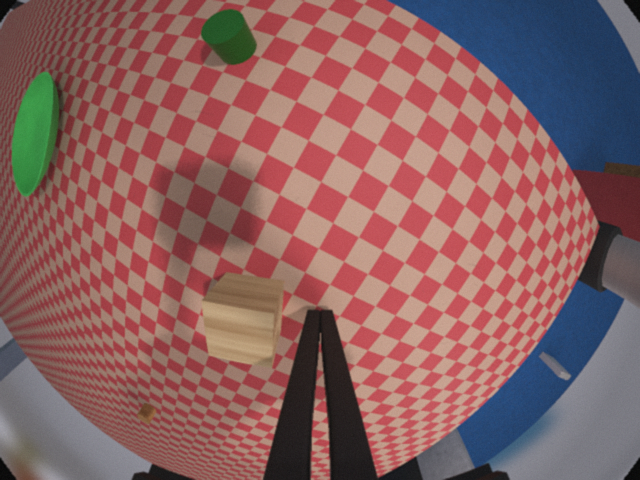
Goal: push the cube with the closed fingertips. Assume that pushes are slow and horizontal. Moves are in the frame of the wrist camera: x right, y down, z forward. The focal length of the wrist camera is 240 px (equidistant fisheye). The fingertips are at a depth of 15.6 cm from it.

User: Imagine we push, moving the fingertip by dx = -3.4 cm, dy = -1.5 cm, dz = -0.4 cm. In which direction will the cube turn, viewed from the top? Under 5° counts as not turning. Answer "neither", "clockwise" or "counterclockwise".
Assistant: counterclockwise

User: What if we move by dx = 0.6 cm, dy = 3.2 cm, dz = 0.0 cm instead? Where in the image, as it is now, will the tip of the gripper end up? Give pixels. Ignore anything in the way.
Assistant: (328, 358)

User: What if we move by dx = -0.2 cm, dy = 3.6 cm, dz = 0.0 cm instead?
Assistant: (317, 362)

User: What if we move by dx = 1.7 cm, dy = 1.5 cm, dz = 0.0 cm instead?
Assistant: (343, 337)
